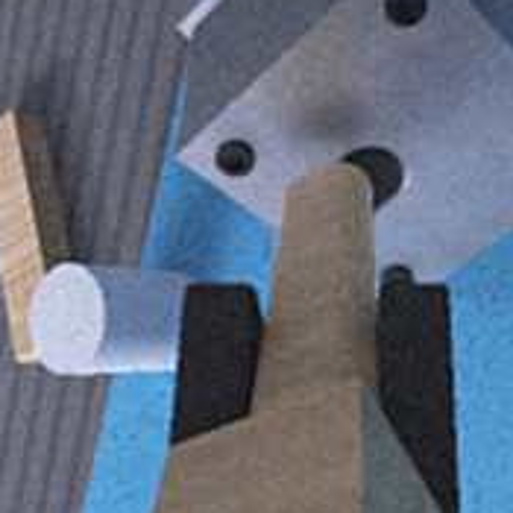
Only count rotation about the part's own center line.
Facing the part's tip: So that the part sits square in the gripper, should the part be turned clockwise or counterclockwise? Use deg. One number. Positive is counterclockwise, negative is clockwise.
25
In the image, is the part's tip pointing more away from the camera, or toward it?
Away
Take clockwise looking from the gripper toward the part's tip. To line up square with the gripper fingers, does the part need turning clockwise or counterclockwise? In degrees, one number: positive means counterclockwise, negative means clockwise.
-25
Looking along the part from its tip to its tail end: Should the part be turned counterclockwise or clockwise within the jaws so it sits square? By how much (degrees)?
Counterclockwise, 25°
